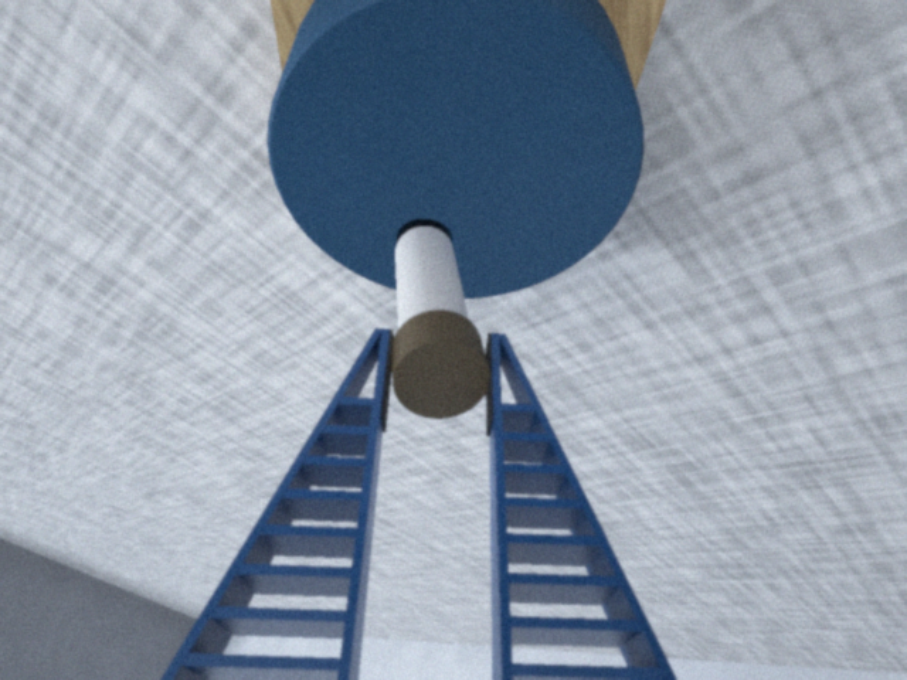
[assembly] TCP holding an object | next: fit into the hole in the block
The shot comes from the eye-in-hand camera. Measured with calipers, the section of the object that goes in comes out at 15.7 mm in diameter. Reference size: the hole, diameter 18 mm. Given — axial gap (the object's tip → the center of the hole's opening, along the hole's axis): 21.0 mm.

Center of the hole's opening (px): [424, 240]
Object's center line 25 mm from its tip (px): [430, 297]
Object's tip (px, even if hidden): [424, 251]
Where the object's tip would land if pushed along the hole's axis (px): [427, 201]
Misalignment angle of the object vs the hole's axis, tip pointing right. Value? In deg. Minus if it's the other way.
-5
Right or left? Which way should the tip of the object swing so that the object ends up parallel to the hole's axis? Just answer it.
Right
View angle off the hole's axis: 44°
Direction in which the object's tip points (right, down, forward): [-0.10, -0.55, 0.83]
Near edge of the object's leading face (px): [425, 227]
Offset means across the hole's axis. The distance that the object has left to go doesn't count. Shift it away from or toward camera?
Away
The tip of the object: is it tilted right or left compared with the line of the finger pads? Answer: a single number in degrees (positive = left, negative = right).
6
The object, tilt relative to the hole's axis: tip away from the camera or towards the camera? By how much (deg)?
Away, 20°
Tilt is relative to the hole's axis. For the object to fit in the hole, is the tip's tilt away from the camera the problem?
Yes
